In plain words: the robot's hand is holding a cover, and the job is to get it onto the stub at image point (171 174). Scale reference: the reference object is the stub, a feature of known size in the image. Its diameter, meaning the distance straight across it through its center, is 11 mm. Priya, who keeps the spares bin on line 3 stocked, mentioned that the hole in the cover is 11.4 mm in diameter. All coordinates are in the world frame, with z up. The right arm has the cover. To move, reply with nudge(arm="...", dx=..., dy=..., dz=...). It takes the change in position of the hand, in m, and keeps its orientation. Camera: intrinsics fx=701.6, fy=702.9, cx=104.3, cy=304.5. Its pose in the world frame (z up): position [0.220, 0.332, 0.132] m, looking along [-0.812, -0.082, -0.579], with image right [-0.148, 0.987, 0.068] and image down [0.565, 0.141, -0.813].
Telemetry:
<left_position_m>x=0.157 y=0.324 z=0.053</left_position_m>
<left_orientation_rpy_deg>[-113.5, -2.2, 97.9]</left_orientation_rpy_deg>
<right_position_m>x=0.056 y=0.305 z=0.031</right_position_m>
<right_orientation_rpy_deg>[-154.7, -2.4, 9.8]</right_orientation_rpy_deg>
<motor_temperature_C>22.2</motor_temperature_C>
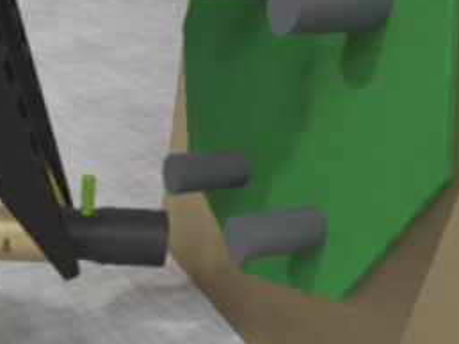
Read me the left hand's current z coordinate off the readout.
0.053
